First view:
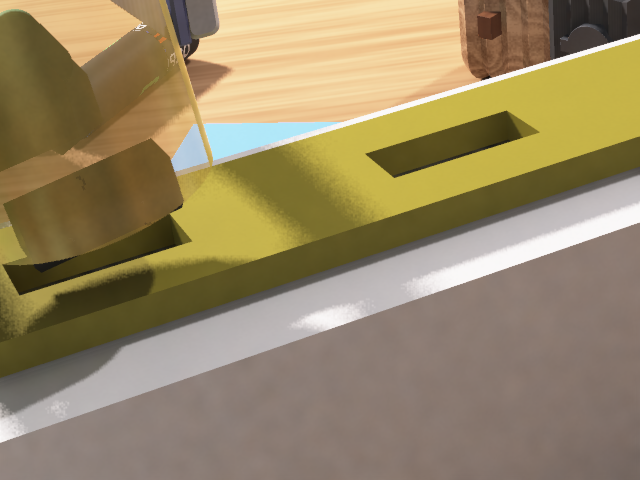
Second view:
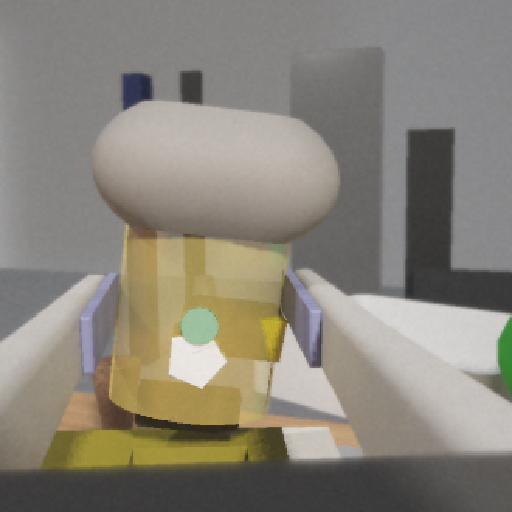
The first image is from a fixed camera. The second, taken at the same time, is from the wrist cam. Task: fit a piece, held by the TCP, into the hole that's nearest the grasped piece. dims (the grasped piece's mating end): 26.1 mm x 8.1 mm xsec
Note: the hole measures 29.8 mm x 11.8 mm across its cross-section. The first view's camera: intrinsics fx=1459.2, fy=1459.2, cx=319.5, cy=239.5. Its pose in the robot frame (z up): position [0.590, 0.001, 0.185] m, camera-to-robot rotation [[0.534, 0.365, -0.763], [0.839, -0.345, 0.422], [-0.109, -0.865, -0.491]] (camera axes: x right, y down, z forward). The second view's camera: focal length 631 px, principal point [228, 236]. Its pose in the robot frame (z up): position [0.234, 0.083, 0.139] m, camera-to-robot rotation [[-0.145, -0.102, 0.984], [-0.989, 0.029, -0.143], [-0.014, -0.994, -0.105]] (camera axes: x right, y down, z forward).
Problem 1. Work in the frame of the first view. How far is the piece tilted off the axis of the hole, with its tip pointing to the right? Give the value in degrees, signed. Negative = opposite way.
7
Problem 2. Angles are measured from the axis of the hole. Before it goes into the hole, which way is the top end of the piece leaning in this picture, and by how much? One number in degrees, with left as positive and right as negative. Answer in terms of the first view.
7°
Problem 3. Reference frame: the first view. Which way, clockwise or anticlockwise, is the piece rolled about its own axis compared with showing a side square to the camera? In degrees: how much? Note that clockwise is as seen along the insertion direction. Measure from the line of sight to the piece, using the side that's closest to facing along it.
10 degrees anticlockwise
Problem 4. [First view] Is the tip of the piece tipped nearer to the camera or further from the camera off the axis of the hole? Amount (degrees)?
3 degrees further
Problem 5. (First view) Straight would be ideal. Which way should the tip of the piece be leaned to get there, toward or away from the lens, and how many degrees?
Toward the lens, 3°
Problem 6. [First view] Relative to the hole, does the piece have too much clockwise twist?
No.
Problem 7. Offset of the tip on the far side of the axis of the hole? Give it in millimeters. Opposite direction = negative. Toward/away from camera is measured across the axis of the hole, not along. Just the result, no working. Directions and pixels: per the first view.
-4.7
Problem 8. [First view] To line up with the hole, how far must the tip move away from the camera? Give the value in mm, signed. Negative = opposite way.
4.7
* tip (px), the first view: [104, 230]
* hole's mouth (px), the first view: [97, 252]
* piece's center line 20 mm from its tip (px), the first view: [66, 124]
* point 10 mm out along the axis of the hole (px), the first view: [86, 200]
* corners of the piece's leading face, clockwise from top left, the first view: [27, 252], [164, 189], [182, 207], [41, 272]
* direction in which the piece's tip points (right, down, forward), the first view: [0.22, 0.81, 0.54]
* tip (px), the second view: [186, 425]
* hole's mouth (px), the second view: [189, 457]
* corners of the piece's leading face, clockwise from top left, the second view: [139, 414], [233, 423], [234, 435], [136, 426]
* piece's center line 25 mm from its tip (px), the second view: [197, 330]
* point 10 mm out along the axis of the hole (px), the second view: [188, 418]
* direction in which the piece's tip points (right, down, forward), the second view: [-0.12, 0.99, 0.08]
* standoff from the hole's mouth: 6.4 mm
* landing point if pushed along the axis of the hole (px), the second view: [186, 448]
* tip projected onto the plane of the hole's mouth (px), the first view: [111, 263]
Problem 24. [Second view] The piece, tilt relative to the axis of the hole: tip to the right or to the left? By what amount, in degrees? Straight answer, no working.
8 degrees left
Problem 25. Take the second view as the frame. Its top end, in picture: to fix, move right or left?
left
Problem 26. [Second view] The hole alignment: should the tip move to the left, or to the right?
right
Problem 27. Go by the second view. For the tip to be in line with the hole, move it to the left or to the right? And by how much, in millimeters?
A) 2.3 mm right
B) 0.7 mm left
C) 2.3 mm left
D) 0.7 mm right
D
